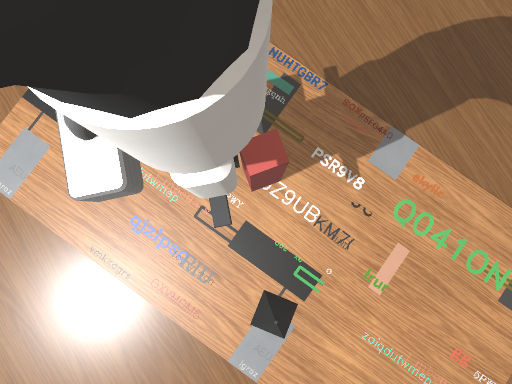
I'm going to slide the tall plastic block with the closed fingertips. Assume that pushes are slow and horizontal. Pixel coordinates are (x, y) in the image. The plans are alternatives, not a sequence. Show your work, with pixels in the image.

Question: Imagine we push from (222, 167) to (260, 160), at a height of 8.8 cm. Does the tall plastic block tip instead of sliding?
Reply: Center of mass: (262, 165)
The push is 8.8 cm up, and the edge of the base is 1.6 cm past the center of mass.
Tipping takes table friction over about 0.2, and most tables have more.
Answer: Yes.

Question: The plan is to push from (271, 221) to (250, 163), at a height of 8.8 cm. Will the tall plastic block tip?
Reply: Center of mass: (262, 165)
The push is 8.8 cm up, and the edge of the base is 1.5 cm past the center of mass.
Tipping takes table friction over about 0.2, and most tables have more.
Answer: Yes.
